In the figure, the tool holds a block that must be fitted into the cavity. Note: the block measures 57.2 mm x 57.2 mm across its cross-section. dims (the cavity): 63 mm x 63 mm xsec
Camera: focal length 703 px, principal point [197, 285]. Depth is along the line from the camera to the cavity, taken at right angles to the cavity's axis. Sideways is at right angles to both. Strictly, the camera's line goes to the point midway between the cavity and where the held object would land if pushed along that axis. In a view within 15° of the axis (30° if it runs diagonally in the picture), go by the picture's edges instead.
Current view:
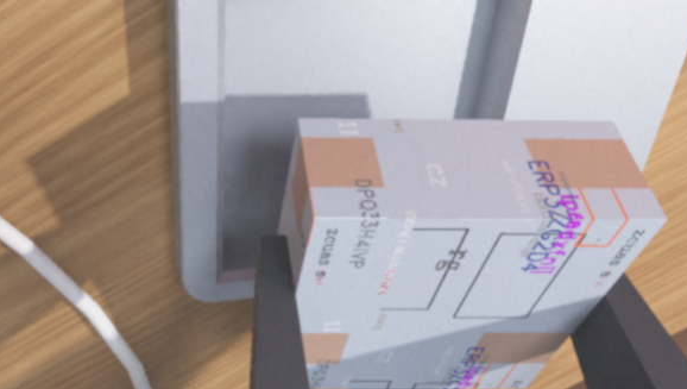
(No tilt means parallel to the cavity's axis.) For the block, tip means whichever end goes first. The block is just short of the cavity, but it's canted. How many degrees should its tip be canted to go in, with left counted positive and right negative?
+20.5°
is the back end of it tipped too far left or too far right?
left
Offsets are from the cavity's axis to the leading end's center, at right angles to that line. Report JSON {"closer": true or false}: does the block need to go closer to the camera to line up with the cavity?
{"closer": true}
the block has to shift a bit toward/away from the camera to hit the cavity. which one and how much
toward, 12 mm
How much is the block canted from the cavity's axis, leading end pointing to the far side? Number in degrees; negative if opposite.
-7.6
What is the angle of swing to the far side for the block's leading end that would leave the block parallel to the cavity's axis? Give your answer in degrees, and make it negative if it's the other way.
7.6
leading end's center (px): [413, 225]
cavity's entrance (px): [363, 142]
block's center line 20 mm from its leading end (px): [433, 302]
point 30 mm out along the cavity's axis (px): [424, 203]
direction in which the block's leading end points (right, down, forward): [-0.02, -0.80, 0.59]
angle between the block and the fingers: 0.0 degrees
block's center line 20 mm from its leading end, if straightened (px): [459, 275]
